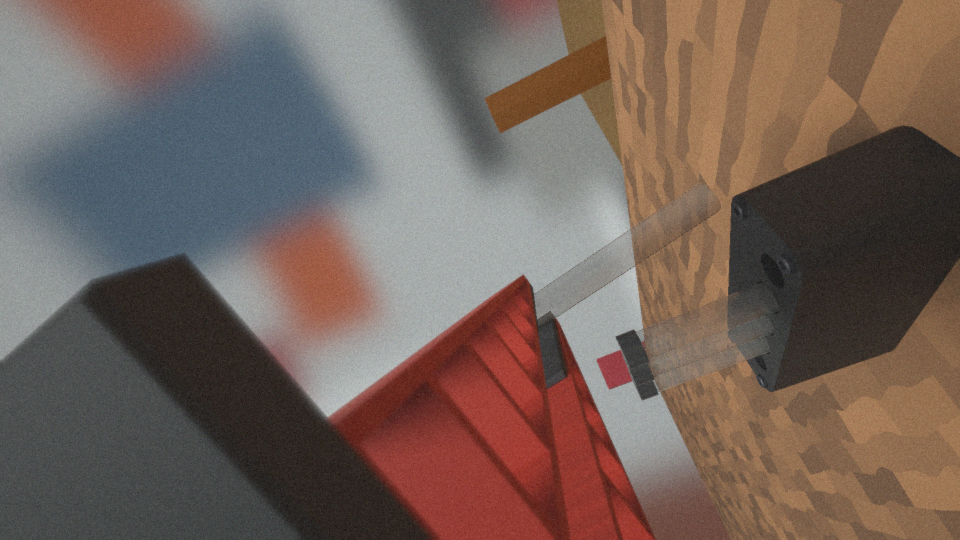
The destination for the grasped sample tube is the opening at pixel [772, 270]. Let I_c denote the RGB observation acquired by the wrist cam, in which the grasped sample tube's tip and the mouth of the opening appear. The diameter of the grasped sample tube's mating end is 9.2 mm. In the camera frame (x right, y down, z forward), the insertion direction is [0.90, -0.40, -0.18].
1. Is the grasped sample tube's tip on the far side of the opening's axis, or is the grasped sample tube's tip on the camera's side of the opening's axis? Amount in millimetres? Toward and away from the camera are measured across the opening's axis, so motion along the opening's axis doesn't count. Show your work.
Leading end at (710, 195), opening at (772, 270)
Gap along the axis ≈ 7.9 mm
Pushed straight in, it lands at (740, 183)
Its miss has a component of 11.6 px towards the camera
Scale that way ≈ 1.48 px/mm
Offset = 11.6 / 1.48 = 7.8 mm
Answer: 7.8 mm to the camera's side

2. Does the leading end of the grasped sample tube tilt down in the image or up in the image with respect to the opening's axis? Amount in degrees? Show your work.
Leading end at (710, 195)
50 mm back along its center line: (554, 299)
If it were straight, that would be at (537, 270)
The difference has a component of 32.9 px down in the image
At about 3.48 px/mm, that's 32.9 / 3.48 = 9.5 mm
Its back end leans asin(9.5 / 50) = 11° that way, so its leading end points up in the image
Answer: 11 degrees up

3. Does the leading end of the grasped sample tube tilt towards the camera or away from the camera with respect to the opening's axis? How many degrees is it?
3 degrees towards

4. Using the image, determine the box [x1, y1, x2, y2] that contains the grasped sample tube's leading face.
[700, 183, 721, 208]

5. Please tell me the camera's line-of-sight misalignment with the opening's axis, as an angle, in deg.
71

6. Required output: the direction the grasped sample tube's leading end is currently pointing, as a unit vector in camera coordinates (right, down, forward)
[0.80, -0.57, -0.20]
